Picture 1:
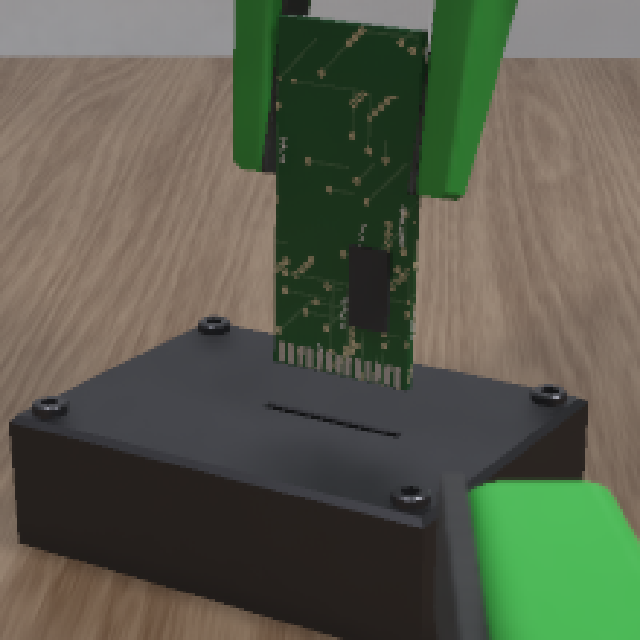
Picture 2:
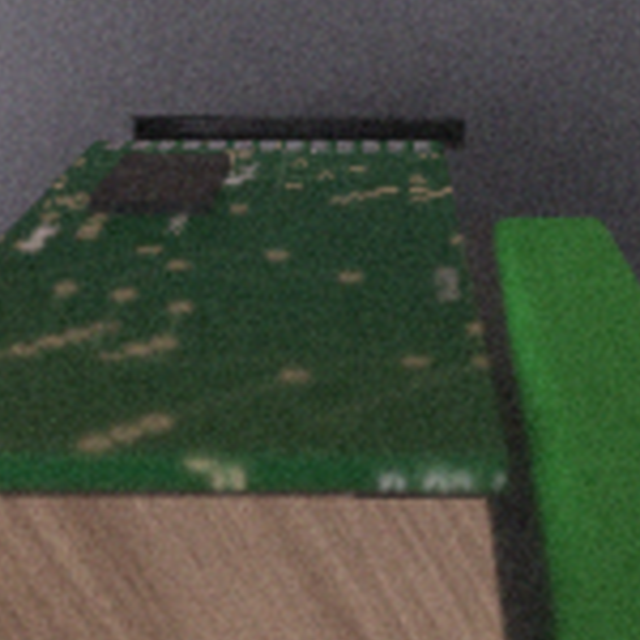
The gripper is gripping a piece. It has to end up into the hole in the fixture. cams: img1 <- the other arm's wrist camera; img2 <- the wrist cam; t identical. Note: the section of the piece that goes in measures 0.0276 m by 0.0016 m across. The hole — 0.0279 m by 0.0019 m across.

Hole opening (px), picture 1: (331, 419)
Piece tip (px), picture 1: (341, 374)
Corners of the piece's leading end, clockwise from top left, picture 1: (274, 361), (278, 359), (411, 388), (406, 391)
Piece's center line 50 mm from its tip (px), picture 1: (349, 89)
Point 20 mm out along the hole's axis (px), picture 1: (331, 314)
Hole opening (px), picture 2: (298, 132)
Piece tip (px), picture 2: (267, 149)
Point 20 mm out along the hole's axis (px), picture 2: (285, 174)
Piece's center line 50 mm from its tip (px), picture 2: (187, 373)
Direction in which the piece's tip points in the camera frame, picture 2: [0.01, -0.29, 0.96]
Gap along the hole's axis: 9.0 mm
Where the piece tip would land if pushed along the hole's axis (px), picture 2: (275, 132)
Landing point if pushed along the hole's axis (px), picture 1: (341, 421)
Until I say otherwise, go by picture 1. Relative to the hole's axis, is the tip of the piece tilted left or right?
Left
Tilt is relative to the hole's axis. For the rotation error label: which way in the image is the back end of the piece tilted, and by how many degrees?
Right, 2°
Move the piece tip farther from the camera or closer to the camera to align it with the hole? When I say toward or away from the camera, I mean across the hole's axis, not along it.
Farther
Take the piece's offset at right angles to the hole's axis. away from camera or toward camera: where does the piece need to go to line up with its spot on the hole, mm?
away from camera, 1.0 mm
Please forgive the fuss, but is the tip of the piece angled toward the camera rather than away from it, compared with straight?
Yes
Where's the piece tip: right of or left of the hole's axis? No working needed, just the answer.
Right
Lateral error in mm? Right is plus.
1.7 mm
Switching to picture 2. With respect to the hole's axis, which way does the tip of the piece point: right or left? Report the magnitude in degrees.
0 deg
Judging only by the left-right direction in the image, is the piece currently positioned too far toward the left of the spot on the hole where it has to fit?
Yes
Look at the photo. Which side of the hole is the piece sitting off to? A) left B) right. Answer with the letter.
A
